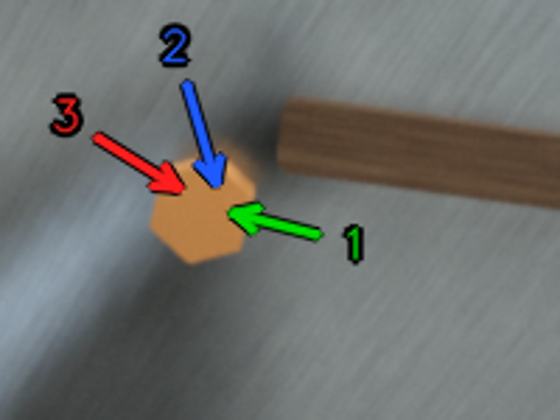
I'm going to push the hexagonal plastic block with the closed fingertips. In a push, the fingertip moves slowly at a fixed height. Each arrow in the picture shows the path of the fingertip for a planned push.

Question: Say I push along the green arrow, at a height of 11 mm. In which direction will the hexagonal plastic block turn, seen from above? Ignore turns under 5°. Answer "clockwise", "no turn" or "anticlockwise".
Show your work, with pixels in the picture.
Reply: The push goes from [316, 234] to [234, 213].
In the picture, it goes mostly left.
The center of mass is at [204, 206].
The push's line passes through the center of mass.
Pushing left, through the center of mass, slides it with almost no turn.
Answer: no turn
